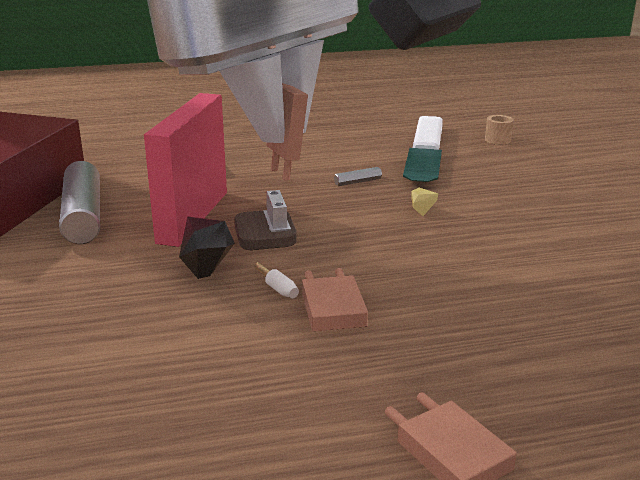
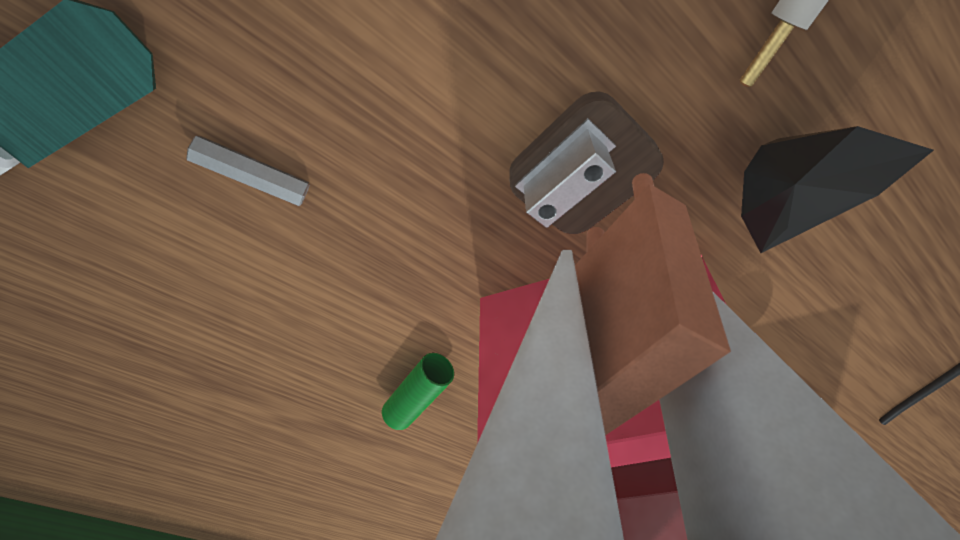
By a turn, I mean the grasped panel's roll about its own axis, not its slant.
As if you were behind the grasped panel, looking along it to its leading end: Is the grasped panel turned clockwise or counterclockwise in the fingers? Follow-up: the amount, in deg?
clockwise, 28°

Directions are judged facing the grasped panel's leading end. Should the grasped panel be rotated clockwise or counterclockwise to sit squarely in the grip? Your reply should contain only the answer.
clockwise

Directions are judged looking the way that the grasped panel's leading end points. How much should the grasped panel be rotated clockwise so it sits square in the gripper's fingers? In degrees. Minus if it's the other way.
-28
